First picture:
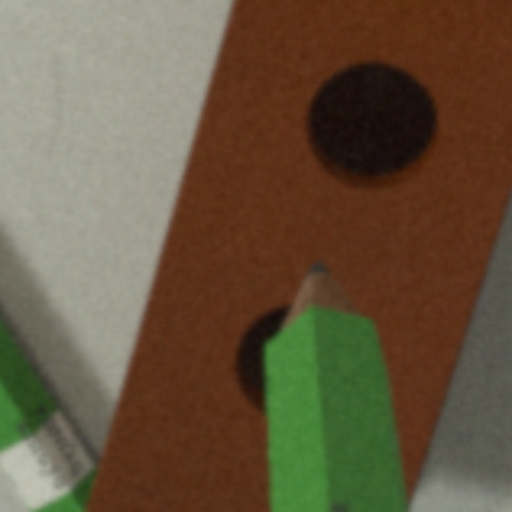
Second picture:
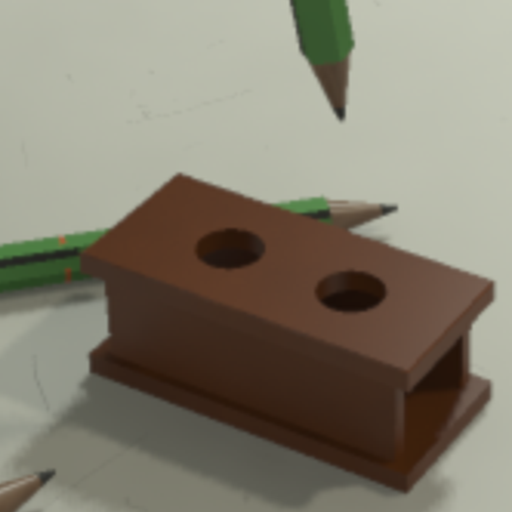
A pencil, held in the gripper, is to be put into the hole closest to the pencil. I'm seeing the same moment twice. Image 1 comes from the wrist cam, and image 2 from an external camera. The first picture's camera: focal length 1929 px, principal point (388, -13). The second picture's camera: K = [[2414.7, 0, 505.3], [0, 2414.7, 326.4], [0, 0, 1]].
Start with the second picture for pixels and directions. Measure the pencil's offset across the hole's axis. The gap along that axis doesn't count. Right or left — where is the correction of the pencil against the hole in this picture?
Right
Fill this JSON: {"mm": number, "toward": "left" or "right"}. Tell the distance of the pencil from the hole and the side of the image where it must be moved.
{"mm": 1.3, "toward": "right"}
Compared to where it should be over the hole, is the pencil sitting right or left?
left
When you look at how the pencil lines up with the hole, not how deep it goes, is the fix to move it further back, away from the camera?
No
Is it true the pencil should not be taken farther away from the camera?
Yes
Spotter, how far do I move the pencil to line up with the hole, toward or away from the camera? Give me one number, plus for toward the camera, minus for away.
+4.0 mm
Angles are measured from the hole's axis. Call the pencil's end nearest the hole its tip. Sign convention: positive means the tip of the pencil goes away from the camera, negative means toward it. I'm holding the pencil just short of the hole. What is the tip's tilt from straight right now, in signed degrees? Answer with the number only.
3
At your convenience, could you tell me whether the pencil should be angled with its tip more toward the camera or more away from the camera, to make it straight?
Toward
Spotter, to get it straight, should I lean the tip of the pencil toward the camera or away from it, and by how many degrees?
Toward the camera, 3°
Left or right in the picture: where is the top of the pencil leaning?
Left
